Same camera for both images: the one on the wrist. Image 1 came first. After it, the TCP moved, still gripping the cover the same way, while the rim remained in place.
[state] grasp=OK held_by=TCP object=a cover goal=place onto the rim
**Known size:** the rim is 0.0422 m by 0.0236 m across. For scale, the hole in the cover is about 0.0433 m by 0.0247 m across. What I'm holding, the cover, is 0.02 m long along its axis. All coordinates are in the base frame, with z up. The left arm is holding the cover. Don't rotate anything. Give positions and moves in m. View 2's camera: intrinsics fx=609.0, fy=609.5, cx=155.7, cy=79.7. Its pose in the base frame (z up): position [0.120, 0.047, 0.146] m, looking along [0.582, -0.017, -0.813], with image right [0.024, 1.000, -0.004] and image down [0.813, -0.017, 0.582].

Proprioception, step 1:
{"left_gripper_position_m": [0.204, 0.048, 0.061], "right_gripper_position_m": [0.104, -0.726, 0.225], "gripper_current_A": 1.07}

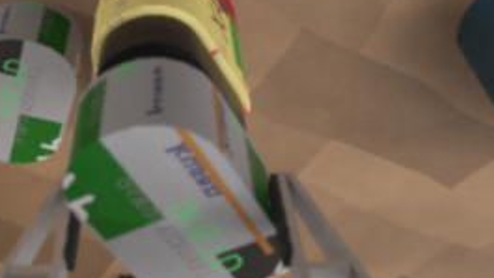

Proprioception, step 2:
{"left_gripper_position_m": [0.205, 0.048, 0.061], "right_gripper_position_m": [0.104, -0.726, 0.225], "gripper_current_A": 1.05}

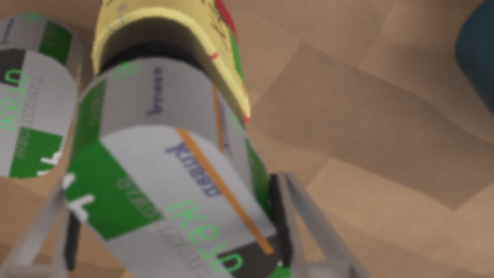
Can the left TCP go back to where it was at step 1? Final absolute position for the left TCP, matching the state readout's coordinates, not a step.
[0.204, 0.048, 0.061]
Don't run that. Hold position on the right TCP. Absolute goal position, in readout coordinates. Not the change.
[0.104, -0.726, 0.225]
